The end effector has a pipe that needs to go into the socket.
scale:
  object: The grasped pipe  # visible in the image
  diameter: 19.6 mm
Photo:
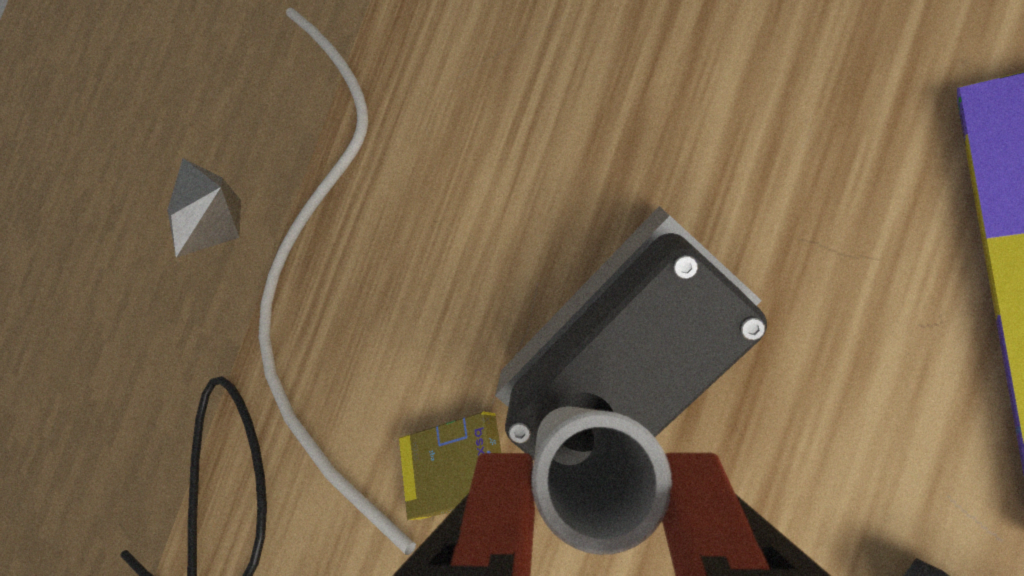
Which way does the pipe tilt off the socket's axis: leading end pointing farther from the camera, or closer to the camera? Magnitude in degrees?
farther, 24°
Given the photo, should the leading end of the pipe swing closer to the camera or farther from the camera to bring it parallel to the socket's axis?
closer
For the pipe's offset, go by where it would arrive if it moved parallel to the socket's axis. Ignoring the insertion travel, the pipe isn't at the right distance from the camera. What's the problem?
It's too far from the camera.
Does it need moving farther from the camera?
No.
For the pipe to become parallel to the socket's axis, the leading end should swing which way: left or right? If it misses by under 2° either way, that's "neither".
right
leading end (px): [569, 439]
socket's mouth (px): [583, 422]
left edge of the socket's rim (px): [550, 423]
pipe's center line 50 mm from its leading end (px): [578, 451]
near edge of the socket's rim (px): [582, 392]
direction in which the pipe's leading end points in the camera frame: [0.04, 0.17, 0.98]
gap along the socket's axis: 7.1 mm
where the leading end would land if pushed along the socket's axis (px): [568, 428]
